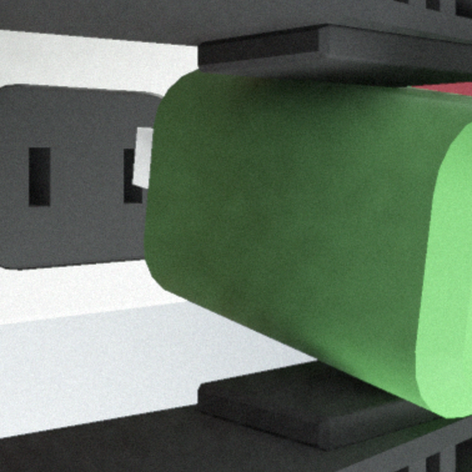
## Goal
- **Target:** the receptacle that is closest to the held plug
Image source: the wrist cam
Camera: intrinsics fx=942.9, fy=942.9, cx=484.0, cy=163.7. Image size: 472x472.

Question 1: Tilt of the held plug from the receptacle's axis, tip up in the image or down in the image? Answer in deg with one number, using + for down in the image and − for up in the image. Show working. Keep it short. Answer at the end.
Tip at (190, 155)
30 mm back along its center line: (361, 202)
If it were straight, that would be at (365, 153)
The difference has a component of 48.5 px down in the image
At about 10.39 px/mm, that's 48.5 / 10.39 = 4.7 mm
Its tail end leans asin(4.7 / 30) = 9° that way, so its tip points up in the image
Answer: -9

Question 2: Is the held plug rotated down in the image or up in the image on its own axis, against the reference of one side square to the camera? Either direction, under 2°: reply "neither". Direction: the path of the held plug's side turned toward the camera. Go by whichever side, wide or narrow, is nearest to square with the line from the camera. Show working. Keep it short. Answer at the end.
Across its tip, its midline runs from (187, 182) to (192, 128)
Square to the camera, that would run from (182, 181) to (197, 129)
So it's rolled about 13° down in the image
Answer: down

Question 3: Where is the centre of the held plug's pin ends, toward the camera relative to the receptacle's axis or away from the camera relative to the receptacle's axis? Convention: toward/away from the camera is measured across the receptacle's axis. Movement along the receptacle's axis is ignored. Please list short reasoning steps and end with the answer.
Tip at (190, 155), receptacle at (88, 176)
Gap along the axis ≈ 22.4 mm
Pushed straight in, it lands at (94, 156)
Its miss has a component of 6.4 px away from the camera
Scale that way ≈ 7.32 px/mm
Offset = 6.4 / 7.32 = 0.9 mm
Answer: away
